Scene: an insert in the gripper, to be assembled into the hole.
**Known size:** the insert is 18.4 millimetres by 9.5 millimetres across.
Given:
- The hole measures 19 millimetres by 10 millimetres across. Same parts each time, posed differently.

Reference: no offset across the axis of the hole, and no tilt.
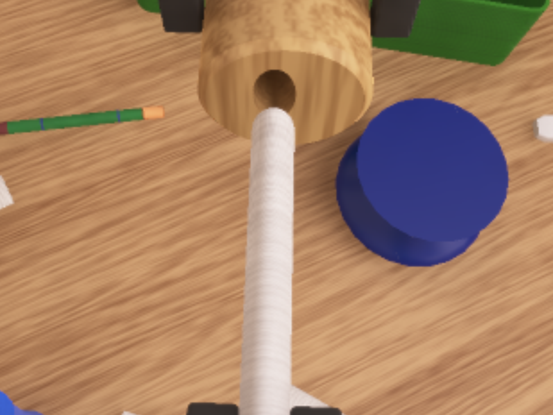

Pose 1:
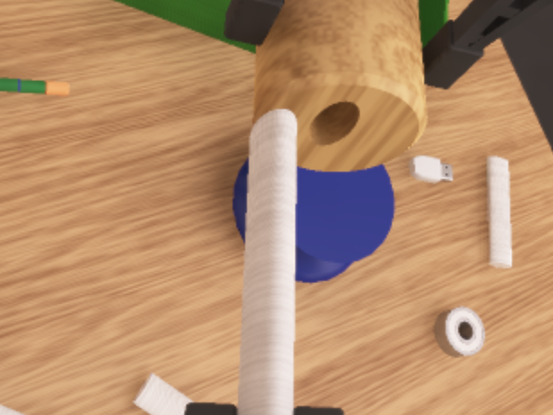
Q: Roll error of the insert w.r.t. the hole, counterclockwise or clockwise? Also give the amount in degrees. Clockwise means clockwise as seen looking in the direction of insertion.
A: counterclockwise, 3°
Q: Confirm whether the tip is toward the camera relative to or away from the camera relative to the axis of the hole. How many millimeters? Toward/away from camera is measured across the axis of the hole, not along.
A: toward, 5 mm
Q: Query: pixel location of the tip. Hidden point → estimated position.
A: (272, 132)
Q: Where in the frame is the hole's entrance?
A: (333, 124)
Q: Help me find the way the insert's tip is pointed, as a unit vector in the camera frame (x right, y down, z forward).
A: [0.04, -0.89, 0.45]

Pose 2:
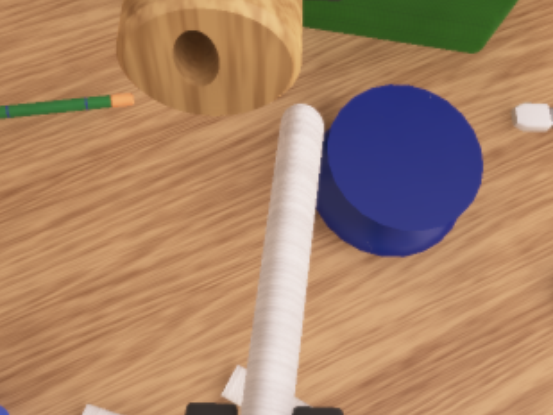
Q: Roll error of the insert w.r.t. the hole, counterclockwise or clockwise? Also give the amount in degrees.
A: counterclockwise, 3°
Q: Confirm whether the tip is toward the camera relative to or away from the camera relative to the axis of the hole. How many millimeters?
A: away, 7 mm
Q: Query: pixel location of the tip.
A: (302, 127)
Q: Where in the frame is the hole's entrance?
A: (196, 59)
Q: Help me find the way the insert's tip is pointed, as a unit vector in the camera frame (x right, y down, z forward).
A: [0.14, -0.91, 0.40]

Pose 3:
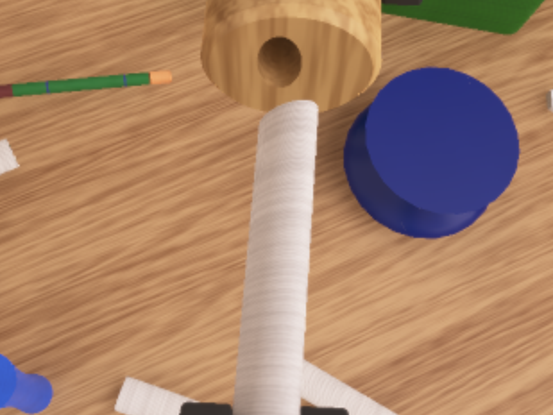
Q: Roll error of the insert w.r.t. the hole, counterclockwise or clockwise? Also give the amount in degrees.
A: clockwise, 31°
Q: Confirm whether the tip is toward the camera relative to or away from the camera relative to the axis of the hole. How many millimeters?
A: 0 mm
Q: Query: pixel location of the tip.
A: (287, 118)
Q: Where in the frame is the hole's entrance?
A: (279, 63)
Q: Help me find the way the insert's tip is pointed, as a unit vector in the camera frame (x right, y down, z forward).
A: [0.09, -0.93, 0.35]

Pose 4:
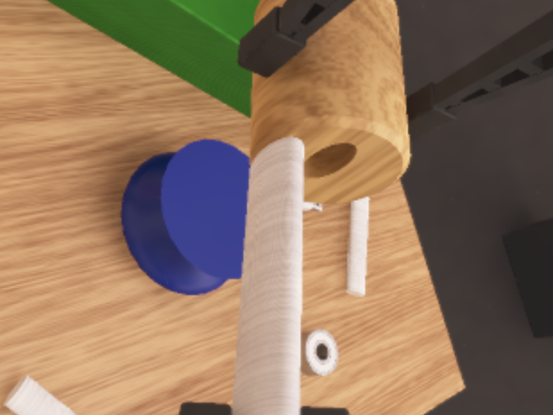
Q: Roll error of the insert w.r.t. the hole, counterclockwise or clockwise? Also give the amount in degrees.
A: counterclockwise, 2°
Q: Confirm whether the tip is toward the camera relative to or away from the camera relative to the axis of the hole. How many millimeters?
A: toward, 10 mm
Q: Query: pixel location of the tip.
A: (276, 160)
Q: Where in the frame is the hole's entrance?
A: (327, 161)
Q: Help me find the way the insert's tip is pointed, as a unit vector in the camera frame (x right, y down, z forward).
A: [0.06, -0.80, 0.60]

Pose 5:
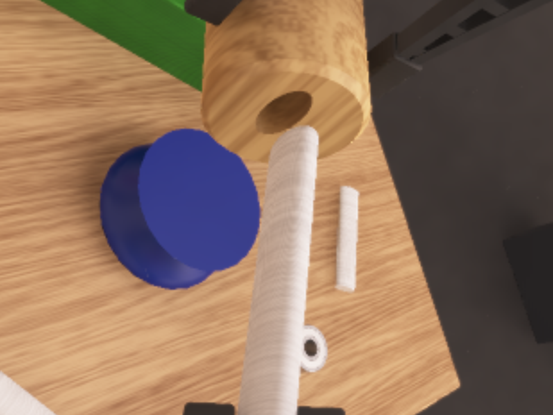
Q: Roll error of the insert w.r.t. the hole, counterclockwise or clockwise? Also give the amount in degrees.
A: counterclockwise, 12°
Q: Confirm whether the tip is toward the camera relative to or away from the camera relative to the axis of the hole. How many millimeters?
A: away, 2 mm
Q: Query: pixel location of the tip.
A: (293, 149)
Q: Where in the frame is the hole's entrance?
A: (282, 113)
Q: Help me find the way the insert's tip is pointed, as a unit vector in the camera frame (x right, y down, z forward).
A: [0.11, -0.84, 0.53]

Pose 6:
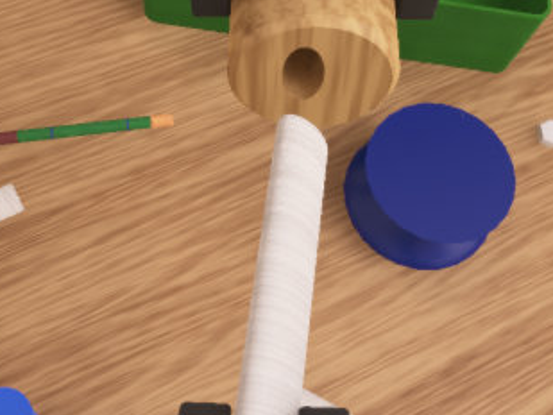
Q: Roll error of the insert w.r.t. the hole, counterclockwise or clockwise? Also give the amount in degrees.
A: counterclockwise, 26°
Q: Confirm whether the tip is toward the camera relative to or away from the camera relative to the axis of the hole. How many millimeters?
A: away, 2 mm
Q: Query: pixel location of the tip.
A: (302, 138)
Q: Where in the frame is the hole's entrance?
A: (303, 75)
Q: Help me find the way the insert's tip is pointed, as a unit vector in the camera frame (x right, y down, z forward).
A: [0.14, -0.87, 0.47]

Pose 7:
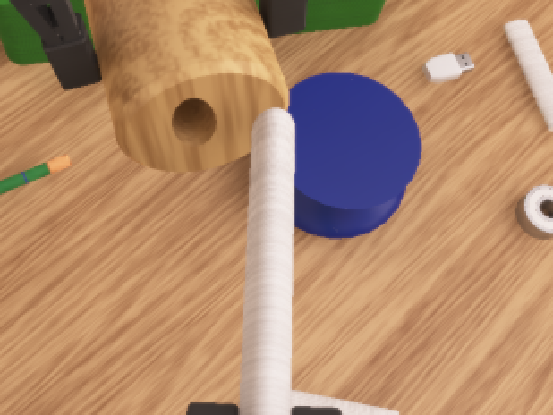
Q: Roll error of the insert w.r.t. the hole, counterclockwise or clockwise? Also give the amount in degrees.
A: clockwise, 6°
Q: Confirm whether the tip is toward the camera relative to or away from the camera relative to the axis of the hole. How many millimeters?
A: away, 3 mm
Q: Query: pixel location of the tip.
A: (272, 132)
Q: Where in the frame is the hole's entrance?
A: (194, 123)
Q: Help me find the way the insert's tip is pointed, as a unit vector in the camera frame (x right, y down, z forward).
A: [0.04, -0.89, 0.45]
